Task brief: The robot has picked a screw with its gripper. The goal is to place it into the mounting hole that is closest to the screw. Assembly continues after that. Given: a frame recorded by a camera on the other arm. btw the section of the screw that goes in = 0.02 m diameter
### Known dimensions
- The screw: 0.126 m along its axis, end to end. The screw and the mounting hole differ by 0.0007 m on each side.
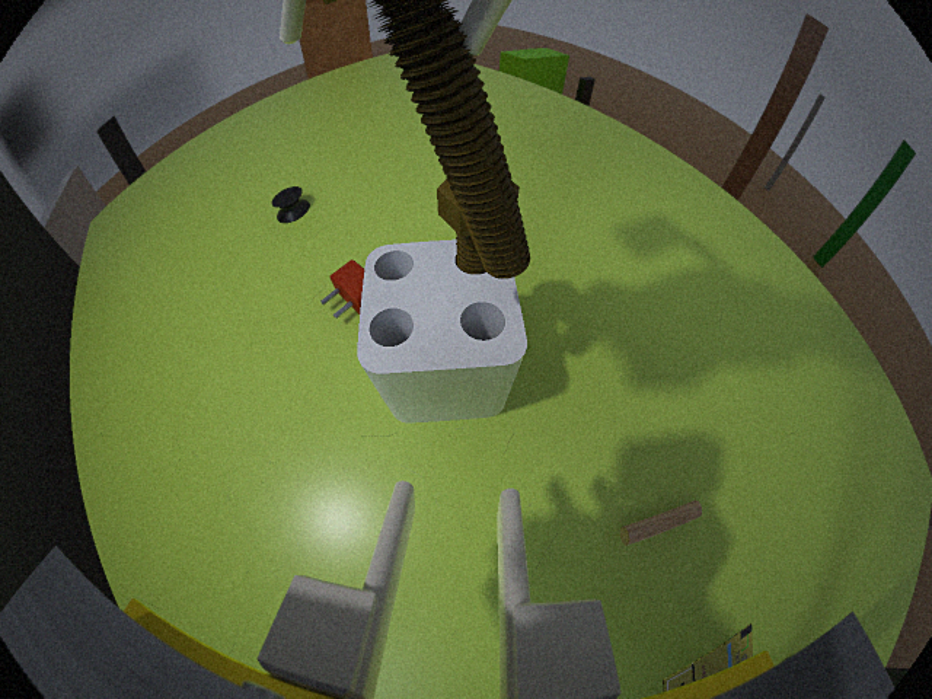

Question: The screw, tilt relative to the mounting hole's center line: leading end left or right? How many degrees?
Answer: right, 17.8 degrees
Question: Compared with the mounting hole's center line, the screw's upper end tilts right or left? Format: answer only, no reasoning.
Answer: left
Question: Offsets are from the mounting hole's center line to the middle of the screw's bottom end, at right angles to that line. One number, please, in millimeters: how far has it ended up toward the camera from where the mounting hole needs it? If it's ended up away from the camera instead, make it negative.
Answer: -9 mm
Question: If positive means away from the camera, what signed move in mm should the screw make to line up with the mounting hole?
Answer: -9 mm
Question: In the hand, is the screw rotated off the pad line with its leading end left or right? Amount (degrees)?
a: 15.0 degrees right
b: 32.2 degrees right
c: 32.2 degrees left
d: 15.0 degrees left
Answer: b
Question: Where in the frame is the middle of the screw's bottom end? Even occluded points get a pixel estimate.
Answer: [507, 261]
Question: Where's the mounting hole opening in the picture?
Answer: [482, 320]
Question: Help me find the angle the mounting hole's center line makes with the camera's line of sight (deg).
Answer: 32.0 degrees
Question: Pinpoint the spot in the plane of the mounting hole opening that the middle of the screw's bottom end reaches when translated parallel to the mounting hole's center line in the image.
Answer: [499, 306]
